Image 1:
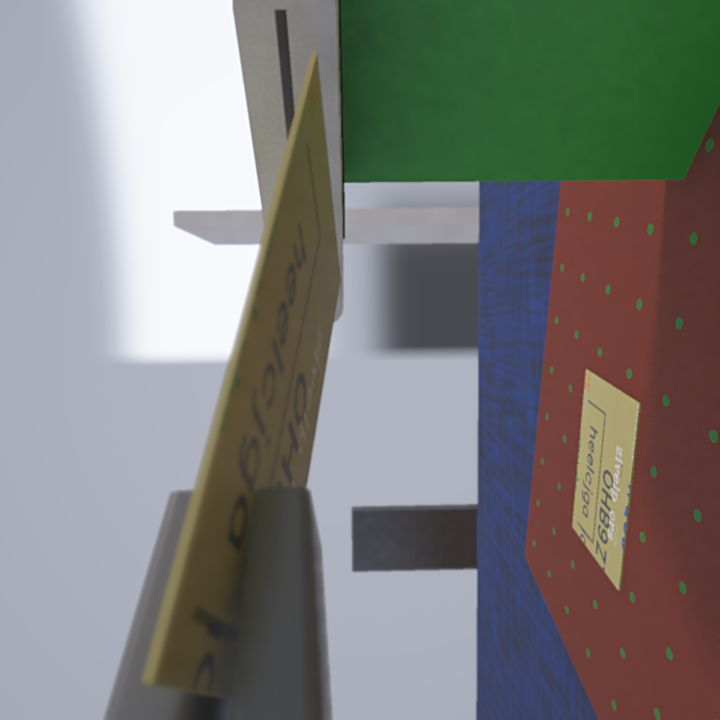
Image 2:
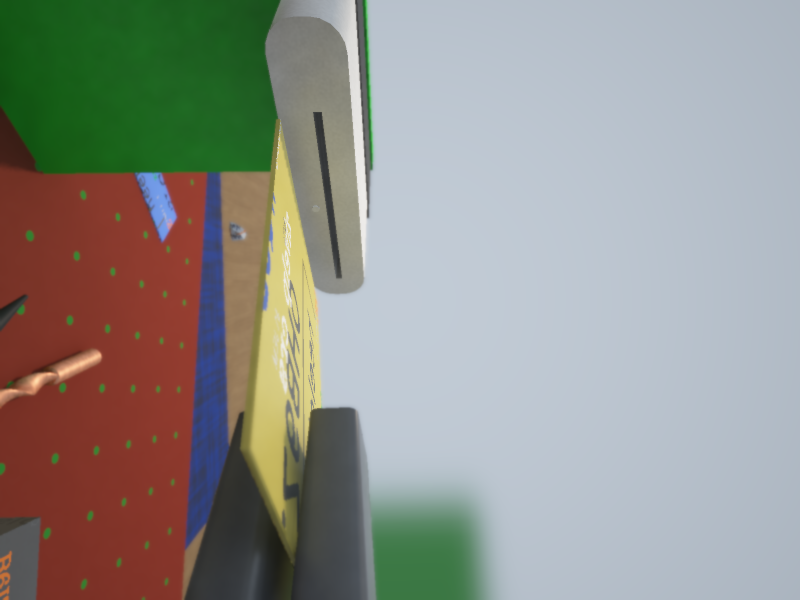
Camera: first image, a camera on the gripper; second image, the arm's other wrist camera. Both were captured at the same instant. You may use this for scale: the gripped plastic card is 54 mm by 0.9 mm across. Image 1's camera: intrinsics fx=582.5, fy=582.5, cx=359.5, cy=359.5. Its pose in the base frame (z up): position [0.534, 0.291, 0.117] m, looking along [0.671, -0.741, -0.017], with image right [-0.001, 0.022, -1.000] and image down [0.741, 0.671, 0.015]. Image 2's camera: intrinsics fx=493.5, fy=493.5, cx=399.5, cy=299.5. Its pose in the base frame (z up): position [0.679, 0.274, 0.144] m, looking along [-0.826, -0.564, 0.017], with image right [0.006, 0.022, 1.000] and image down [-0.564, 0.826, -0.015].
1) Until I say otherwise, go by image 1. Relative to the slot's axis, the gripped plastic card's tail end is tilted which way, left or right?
left
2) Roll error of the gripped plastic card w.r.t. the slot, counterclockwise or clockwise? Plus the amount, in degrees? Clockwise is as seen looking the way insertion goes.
2° counterclockwise
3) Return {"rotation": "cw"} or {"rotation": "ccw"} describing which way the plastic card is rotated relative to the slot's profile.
{"rotation": "ccw"}
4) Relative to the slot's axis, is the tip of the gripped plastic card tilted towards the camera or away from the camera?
towards
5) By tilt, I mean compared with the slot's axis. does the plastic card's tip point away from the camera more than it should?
no
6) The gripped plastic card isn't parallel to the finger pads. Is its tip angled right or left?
right
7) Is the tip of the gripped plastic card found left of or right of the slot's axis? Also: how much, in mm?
7.2 mm right
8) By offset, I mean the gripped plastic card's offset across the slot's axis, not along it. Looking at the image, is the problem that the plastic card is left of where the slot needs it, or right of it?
It's right of it.
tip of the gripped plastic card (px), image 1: [329, 187]
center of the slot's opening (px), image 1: [294, 162]
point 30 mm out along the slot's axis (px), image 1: [284, 257]
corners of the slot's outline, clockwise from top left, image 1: [274, 12], [286, 12], [307, 267], [299, 267]
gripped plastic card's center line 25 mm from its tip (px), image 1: [309, 288]
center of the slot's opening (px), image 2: [329, 208]
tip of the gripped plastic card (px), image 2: [299, 223]
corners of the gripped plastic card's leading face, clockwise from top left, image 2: [277, 125], [281, 124], [316, 299], [313, 299]
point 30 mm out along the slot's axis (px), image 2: [320, 290]
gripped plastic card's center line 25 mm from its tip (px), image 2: [299, 281]
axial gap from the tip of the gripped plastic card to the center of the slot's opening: 7.5 mm
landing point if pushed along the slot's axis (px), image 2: [302, 205]
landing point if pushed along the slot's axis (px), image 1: [329, 166]
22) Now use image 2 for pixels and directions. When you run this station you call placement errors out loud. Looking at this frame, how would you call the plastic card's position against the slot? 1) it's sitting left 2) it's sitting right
1
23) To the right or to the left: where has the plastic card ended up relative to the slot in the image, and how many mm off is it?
To the left, 7.2 mm
